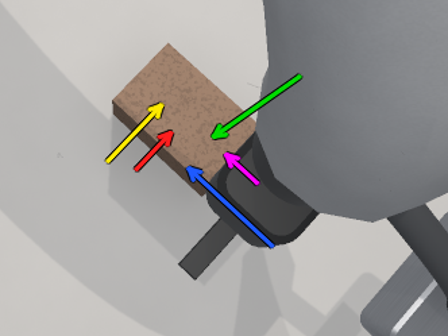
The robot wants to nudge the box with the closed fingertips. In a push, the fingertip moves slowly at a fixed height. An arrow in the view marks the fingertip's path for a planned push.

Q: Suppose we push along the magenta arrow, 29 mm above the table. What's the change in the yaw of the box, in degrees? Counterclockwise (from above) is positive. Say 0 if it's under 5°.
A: 0
